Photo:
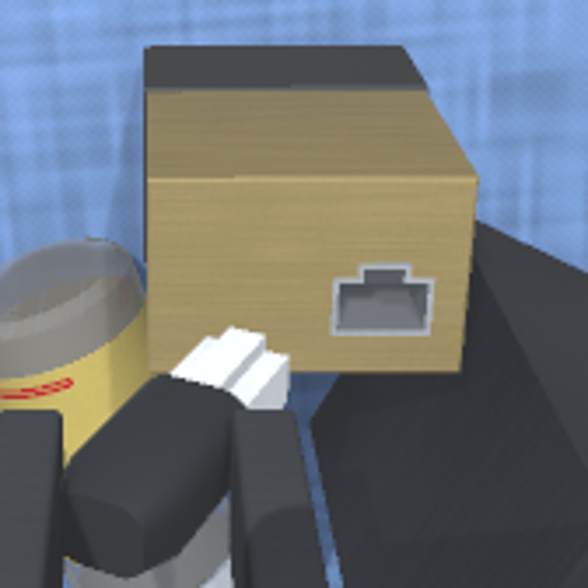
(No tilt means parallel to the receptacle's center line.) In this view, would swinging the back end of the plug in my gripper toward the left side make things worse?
Yes
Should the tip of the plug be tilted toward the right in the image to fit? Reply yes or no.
no
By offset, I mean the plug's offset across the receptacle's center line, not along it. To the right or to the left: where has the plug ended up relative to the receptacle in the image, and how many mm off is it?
To the left, 19.3 mm
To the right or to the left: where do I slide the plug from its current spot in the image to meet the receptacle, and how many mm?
To the right, 19.3 mm
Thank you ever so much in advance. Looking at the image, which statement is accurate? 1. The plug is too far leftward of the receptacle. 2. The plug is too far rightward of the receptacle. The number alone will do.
1
